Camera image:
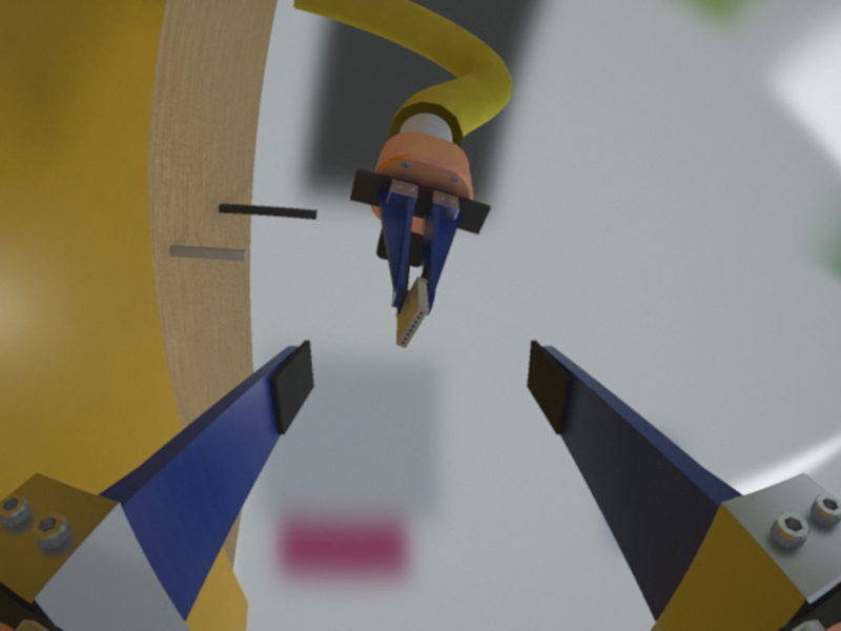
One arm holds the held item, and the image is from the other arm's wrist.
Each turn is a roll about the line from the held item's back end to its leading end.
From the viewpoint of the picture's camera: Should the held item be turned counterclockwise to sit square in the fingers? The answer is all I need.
Yes
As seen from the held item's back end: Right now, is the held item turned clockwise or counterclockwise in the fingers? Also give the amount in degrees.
11 deg counterclockwise
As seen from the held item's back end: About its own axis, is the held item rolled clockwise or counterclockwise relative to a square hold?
Counterclockwise
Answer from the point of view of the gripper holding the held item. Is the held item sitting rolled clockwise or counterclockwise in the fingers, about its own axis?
Counterclockwise
